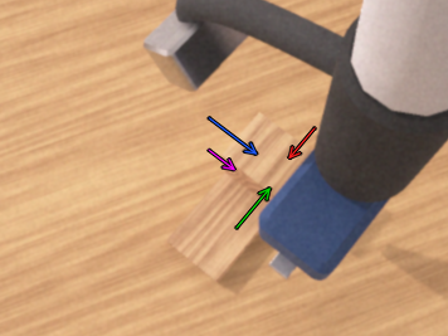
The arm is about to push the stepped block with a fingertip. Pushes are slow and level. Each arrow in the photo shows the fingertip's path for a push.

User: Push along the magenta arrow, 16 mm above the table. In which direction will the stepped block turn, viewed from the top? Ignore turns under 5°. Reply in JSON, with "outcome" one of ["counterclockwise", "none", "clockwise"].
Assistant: {"outcome": "none"}

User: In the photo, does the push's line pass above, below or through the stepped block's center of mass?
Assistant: Through it

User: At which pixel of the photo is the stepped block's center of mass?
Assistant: (253, 183)

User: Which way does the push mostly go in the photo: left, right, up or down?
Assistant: right

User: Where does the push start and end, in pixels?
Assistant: From (209, 150) to (233, 169)
